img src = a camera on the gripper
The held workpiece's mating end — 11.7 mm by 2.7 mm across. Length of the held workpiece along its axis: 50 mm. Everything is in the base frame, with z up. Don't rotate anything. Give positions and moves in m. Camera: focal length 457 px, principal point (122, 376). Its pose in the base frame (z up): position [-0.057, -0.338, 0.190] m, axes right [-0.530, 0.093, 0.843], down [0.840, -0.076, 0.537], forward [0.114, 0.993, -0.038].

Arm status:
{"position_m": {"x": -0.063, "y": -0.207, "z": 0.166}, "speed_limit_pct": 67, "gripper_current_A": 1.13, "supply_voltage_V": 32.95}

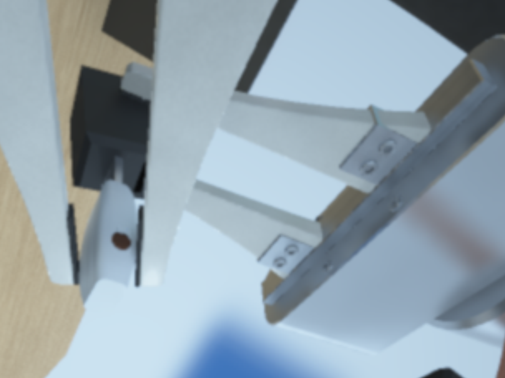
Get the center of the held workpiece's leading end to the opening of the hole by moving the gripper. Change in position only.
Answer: {"x": -0.004, "y": 0.005, "z": 0.008}
